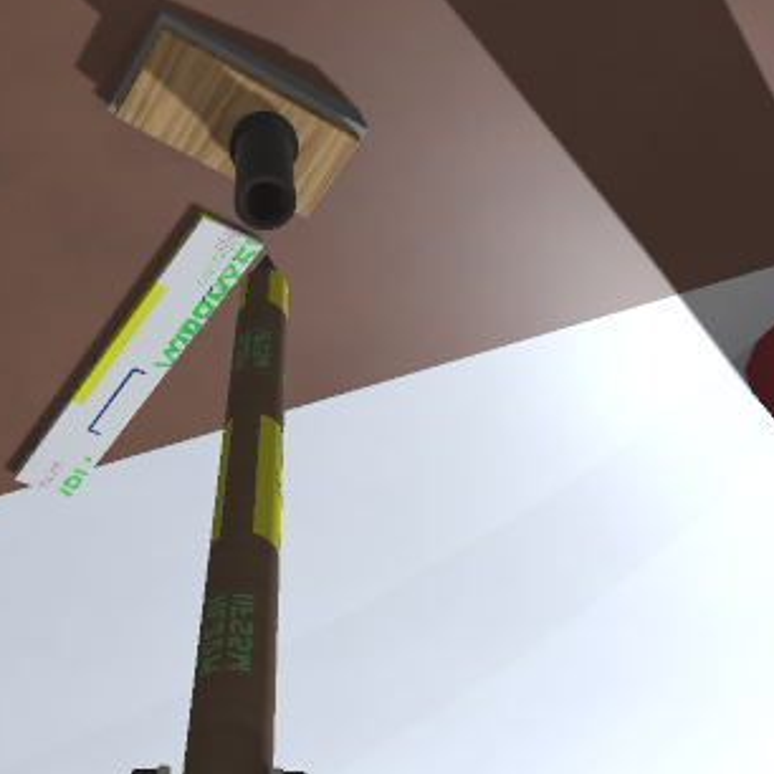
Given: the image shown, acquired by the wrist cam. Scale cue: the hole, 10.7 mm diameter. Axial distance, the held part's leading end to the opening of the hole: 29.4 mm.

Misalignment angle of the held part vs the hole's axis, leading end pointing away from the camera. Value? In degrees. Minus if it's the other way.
0
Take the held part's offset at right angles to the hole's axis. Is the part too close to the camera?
Yes.
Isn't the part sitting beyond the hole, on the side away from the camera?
No
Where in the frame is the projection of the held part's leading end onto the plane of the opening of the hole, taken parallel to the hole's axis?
[265, 195]
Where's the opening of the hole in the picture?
[265, 203]
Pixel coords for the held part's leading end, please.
[266, 256]
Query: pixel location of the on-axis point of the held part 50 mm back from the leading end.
[255, 408]
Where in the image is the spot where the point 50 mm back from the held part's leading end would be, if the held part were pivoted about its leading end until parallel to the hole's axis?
[270, 409]
